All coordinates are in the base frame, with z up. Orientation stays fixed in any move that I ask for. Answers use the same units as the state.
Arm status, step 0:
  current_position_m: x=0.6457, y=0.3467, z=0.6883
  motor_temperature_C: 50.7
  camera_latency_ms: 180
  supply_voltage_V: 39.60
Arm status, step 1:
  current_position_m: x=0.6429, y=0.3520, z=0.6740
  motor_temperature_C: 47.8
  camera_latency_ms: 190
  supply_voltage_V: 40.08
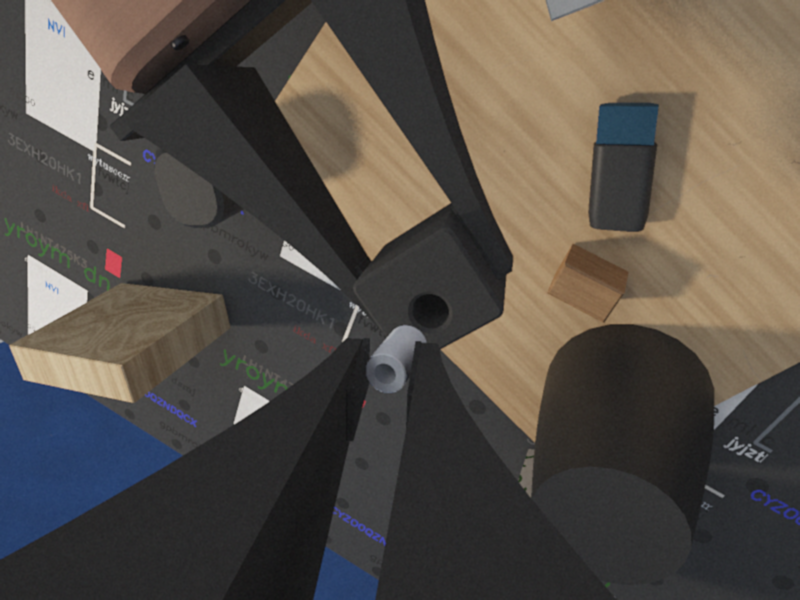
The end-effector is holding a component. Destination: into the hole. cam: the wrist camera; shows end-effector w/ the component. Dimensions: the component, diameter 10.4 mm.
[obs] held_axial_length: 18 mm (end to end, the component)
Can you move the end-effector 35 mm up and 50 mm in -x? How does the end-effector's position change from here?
x=-0.0500, y=0.0000, z=0.0350

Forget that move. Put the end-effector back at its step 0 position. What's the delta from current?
x=0.0028, y=-0.0053, z=0.0143
